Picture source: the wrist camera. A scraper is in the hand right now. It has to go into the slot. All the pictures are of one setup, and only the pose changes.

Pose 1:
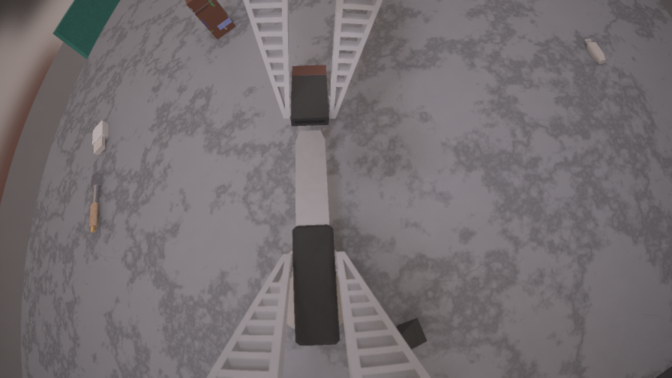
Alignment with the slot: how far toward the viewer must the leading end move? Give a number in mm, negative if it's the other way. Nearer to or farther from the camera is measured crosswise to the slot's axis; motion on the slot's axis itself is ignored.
0.0
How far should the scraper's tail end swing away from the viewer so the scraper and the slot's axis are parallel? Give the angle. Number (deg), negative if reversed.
0
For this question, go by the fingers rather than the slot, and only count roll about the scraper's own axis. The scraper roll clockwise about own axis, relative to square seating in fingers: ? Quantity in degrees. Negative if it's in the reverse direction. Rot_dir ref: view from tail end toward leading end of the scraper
0
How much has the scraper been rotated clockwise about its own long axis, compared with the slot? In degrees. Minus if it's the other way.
0
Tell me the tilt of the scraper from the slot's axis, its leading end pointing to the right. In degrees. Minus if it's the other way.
0

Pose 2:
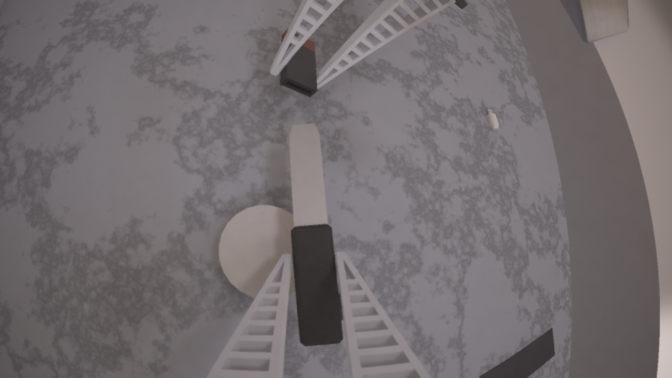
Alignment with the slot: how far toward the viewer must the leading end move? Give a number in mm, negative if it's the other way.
1.7
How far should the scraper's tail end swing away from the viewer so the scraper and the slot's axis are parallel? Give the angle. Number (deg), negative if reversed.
-3
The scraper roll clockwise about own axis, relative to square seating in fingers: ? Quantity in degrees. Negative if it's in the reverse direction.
0
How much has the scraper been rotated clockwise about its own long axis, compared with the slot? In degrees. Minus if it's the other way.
-39
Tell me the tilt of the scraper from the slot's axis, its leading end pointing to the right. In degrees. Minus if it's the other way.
-1

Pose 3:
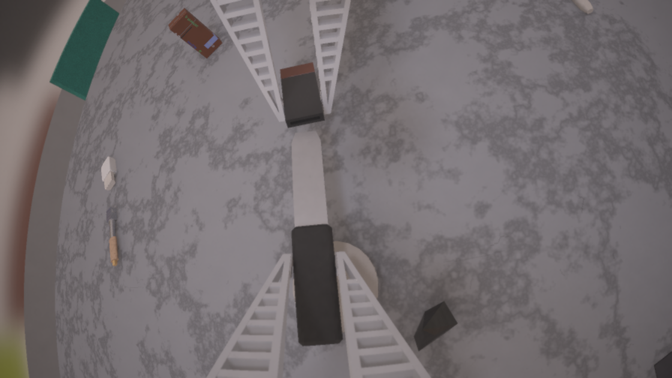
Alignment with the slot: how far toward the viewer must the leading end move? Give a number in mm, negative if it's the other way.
2.7
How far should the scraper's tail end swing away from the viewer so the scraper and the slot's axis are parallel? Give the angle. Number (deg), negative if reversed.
0
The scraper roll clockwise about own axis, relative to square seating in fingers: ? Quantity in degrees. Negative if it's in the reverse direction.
-4
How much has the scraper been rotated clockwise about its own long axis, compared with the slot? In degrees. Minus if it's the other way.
3
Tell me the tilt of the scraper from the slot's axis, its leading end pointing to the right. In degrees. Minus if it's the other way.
5

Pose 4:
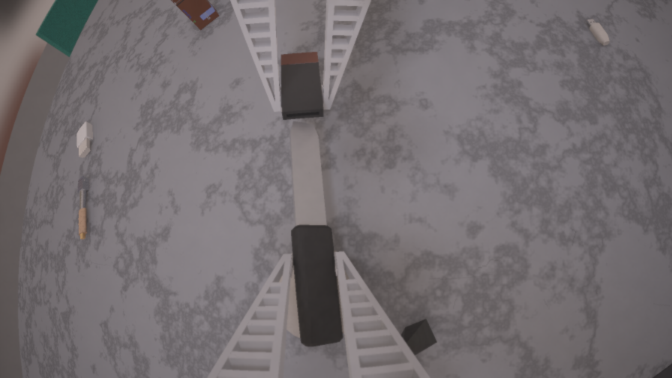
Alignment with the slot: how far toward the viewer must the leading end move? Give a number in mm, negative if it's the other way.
6.0
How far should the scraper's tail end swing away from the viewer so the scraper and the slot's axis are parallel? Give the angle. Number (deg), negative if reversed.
-4
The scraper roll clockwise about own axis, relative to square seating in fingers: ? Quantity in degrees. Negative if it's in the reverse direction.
28
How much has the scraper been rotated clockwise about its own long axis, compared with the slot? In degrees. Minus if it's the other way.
28
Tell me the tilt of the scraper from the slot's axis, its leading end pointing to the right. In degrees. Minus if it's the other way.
0
